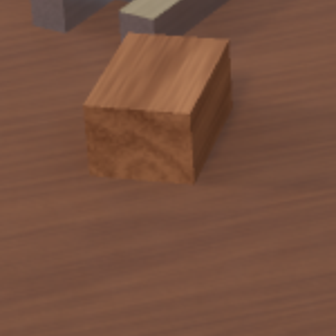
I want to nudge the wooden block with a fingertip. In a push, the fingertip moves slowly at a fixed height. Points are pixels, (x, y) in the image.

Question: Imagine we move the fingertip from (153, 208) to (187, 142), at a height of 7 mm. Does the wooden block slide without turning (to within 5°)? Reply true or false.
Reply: false

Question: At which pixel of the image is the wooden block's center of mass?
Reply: (160, 106)
